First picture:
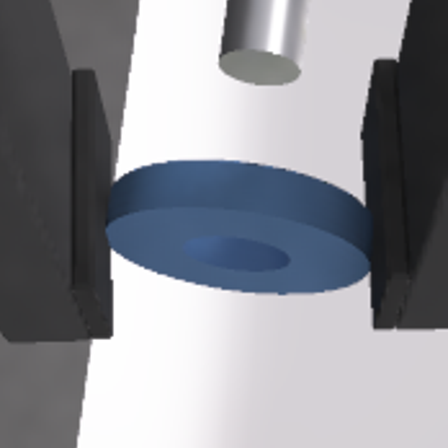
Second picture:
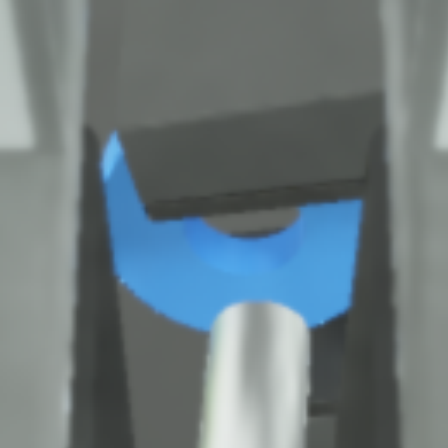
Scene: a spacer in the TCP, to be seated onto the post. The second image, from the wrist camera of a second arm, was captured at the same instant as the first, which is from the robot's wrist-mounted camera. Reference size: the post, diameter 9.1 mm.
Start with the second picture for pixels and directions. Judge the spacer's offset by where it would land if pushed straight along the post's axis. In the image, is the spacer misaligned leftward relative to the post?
Yes
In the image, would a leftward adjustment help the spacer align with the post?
No
